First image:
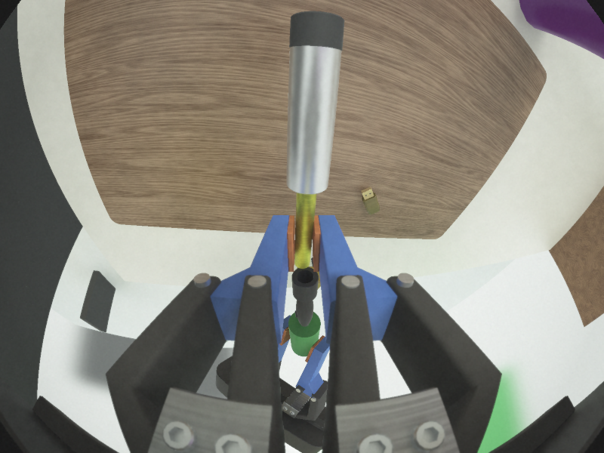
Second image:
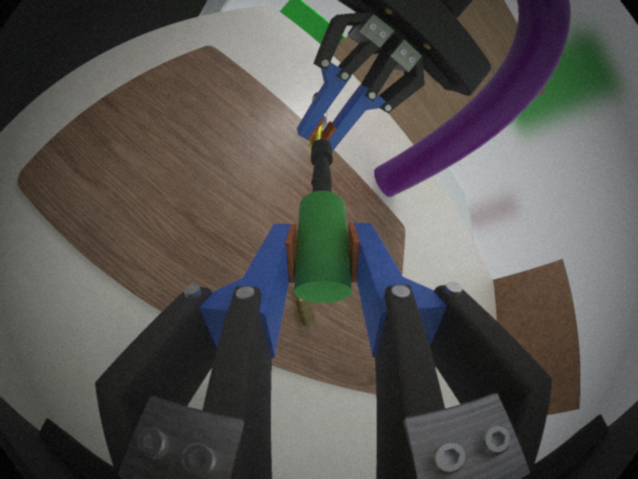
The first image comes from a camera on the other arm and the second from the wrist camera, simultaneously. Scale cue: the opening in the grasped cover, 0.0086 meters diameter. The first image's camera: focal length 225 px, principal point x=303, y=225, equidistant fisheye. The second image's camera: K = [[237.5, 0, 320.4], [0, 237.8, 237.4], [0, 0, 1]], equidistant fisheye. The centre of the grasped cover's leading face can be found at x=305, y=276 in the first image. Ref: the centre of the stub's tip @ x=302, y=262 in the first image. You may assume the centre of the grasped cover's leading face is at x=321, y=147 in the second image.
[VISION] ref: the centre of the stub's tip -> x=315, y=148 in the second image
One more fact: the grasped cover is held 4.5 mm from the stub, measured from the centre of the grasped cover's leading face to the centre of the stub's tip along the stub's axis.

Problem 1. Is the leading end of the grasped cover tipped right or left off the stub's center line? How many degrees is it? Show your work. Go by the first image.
Leading end at x=305, y=276
50 mm back along its center line: x=304, y=320
If it were straight, that would be at x=301, y=320
The difference has a component of 3.3 px right
At about 1.48 px/mm, that's 3.3 / 1.48 = 2.2 mm
Its rear end leans asin(2.2 / 50) = 3° that way, so its leading end points left
Answer: Left, 3°
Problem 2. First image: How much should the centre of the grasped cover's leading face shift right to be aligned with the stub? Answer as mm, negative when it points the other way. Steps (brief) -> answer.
Leading end at x=305, y=276, stub at x=302, y=262
Gap along the axis ≈ 4.5 mm
Pushed straight on, it lands at x=305, y=270
Its miss has a component of 4.0 px right
Scale that way ≈ 2.01 px/mm
Offset = 4.0 / 2.01 = 2.0 mm
Answer: -2.0
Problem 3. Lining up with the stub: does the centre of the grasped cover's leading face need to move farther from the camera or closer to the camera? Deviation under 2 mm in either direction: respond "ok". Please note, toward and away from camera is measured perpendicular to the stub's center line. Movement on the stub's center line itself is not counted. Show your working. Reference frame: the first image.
The first image: leading end at x=305, y=276, stub at x=302, y=262
The second image: leading end at x=321, y=147, stub at x=315, y=148
Let g be the gap along the axis, d the offset away from the first image's camera, and s the offset to the right in the first image
s ≈ 2.0 mm
In the first image it looks 6.9 mm out along the axis: 0.66 g - 0.75 d + 0.01 s = 6.9
In the second image it looks -1.0 mm out along the axis: 0.52 g + 0.77 d + 0.37 s = -1.0
Solving: g = 4.4 mm, d = -5.3 mm
Answer: Farther
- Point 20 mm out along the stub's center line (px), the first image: x=300, y=285
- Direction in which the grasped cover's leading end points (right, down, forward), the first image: [0.00, -0.77, -0.63]
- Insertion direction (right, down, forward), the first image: [0.05, -0.78, -0.63]
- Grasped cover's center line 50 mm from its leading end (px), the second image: x=322, y=201
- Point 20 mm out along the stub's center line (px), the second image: x=313, y=165
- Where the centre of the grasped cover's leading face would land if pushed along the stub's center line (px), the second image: x=321, y=144
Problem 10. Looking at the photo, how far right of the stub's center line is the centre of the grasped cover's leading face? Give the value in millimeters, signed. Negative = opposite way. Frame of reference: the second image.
+4.2
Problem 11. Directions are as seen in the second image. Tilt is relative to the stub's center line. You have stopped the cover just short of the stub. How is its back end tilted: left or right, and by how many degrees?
Right, 2°
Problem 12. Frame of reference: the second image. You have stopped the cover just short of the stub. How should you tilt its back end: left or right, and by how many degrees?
Left, 2°
